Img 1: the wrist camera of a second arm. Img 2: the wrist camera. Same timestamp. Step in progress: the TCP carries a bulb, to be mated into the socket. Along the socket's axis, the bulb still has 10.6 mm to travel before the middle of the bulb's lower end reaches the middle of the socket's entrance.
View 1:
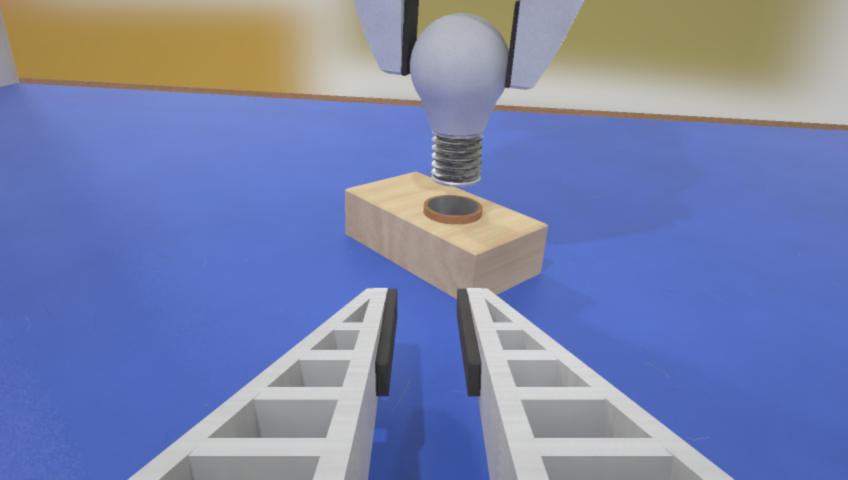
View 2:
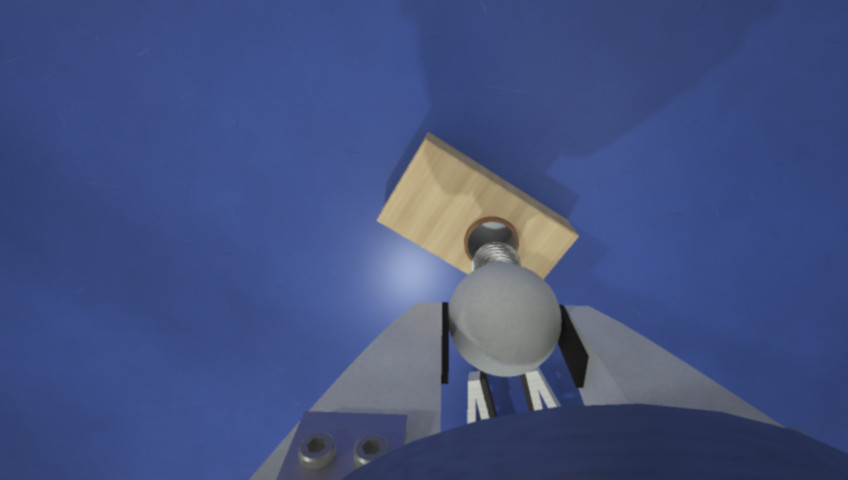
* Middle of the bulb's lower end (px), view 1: [455, 179]
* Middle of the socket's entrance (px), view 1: [453, 205]
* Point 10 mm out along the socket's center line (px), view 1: [455, 178]
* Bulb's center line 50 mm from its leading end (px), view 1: [461, 18]
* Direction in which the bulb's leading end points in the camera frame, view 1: [-0.01, 0.90, 0.43]
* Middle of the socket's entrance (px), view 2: [491, 244]
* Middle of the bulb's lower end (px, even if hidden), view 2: [495, 262]
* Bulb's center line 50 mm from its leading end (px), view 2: [507, 349]
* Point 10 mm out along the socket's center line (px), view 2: [493, 255]
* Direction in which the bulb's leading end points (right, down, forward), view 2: [0.10, -0.38, 0.92]
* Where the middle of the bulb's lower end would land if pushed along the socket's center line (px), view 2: [493, 250]
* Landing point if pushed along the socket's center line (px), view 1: [453, 208]
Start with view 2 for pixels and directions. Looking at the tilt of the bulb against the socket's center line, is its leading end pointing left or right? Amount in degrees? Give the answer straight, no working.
Right, 2°
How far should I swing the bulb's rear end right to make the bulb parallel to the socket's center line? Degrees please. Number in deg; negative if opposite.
2
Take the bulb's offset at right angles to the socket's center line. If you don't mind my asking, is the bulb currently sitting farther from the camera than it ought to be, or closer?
farther
